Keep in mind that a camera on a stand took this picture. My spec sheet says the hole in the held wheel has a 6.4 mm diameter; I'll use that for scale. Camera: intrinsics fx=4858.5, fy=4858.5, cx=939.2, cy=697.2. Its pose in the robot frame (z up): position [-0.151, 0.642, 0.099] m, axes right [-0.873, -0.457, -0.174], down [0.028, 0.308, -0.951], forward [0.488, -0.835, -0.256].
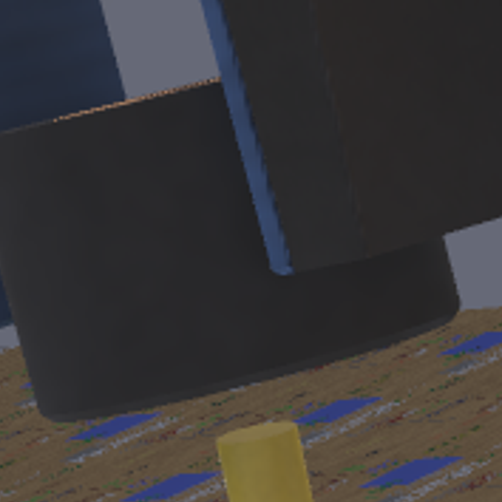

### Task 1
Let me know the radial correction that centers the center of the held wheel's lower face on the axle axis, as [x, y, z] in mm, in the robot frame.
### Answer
[1.2, -0.2, 0.0]

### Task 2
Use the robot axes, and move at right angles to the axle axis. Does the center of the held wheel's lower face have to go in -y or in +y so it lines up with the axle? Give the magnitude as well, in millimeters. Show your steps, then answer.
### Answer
Move right ≈ -0.8 mm, along [-0.79, -0.61, 0.00]
Move away from the camera ≈ 0.9 mm, along [0.61, -0.79, 0.00]
y: -0.8 × -0.61 + 0.9 × -0.79 = -0.2 mm
So: -y, 0.2 mm

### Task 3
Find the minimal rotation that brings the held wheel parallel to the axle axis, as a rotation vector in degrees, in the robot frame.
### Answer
[-3, -6, 0]

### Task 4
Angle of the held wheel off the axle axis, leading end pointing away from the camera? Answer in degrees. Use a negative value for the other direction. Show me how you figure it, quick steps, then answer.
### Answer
Leading end at (253, 369)
20 mm back along its center line: (182, 104)
If it were straight, that would be at (196, 103)
The difference has a component of 3.0 px away from the camera
At about 1.54 px/mm, that's 3.0 / 1.54 = 1.9 mm
Its rear end leans asin(1.9 / 20) = 5° that way, so its leading end points towards the camera
So: -5

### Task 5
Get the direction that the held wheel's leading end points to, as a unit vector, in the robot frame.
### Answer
[-0.10, 0.05, -0.99]

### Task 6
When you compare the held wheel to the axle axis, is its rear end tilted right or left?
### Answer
left

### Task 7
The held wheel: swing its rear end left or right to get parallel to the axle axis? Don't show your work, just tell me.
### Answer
right

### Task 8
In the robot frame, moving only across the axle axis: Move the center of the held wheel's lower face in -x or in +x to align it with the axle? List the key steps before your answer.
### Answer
Move right ≈ -0.8 mm, along [-0.79, -0.61, 0.00]
Move away from the camera ≈ 0.9 mm, along [0.61, -0.79, 0.00]
x: -0.8 × -0.79 + 0.9 × 0.61 = 1.2 mm
So: +x

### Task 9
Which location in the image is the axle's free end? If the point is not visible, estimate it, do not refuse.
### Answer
(256, 432)

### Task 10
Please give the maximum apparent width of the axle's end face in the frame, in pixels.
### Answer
82 px

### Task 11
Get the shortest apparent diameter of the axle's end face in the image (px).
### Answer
15 px

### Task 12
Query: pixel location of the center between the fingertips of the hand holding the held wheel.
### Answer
(221, 276)

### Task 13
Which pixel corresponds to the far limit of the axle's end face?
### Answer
(254, 425)

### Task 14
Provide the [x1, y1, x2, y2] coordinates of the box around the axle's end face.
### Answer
[215, 421, 296, 443]

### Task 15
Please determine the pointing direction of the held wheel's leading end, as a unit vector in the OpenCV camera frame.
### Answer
[0.24, 0.96, 0.17]

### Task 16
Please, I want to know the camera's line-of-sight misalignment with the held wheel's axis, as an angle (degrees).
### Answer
86°

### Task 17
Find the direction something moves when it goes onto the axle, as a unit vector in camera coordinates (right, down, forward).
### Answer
[0.17, 0.95, 0.26]

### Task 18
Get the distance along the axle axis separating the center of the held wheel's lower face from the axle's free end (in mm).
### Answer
4.8 mm

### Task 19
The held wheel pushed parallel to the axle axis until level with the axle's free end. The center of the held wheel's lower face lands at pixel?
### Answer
(267, 432)
